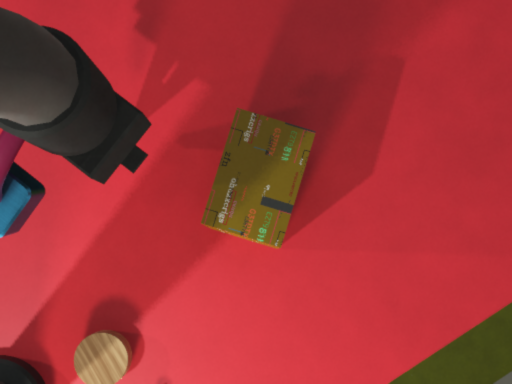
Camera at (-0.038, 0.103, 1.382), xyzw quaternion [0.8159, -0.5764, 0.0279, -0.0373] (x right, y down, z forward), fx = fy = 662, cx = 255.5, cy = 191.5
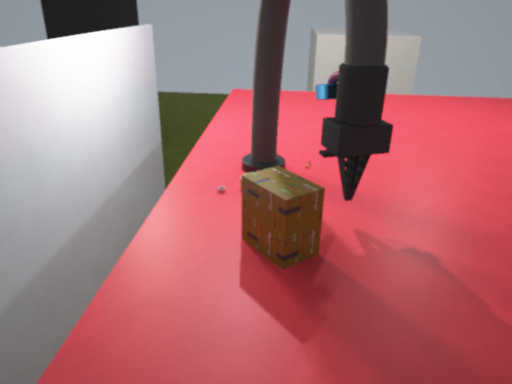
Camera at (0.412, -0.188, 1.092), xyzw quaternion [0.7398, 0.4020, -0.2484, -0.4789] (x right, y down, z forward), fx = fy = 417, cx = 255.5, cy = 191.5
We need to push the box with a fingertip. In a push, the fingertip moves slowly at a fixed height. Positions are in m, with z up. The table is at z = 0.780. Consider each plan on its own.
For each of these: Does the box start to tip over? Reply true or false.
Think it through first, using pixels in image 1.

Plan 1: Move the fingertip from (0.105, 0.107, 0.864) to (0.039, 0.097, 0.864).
Center of mass: (258, 183)
Path: (309, 82) to (293, 163)
The push is 0.084 m up, and the edge of the base is 0.047 m past the center of mass.
Tipping takes table friction over about 0.6, and most tables have less.
Answer: false

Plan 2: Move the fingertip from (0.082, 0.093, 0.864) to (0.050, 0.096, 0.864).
Center of mass: (258, 183)
Path: (317, 114) to (299, 151)
The push is 0.084 m up, and the edge of the base is 0.052 m past the center of mass.
Tipping takes table friction over about 0.6, and most tables have less.
Answer: false
